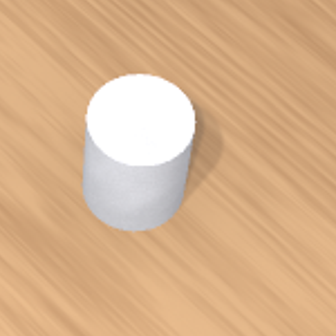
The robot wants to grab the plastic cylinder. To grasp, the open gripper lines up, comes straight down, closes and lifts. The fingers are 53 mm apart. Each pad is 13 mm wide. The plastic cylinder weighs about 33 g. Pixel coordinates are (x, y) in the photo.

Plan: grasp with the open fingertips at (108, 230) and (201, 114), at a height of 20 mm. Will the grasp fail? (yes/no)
no
